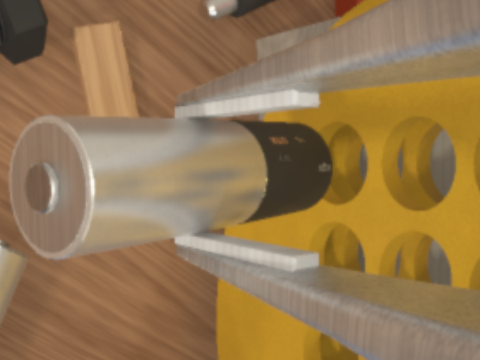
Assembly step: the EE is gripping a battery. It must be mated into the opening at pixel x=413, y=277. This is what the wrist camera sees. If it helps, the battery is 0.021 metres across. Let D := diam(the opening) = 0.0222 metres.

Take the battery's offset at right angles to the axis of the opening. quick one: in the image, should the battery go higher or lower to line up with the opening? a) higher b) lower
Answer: b
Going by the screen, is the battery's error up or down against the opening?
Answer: The error is up on the screen.
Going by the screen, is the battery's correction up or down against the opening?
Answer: The correction is down on the screen.
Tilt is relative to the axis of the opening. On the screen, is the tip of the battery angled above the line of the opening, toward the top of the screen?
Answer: Yes
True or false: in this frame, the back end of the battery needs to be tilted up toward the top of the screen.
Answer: True
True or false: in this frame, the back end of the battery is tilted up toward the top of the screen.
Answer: False
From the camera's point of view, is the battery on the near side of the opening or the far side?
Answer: The far side.
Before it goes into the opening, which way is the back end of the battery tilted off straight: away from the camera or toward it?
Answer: The back end is tilted 17° toward the camera.
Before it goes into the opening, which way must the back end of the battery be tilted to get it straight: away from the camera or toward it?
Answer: The back end must be tilted 17° away from the camera.
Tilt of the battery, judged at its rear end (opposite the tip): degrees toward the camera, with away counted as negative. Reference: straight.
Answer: 17°
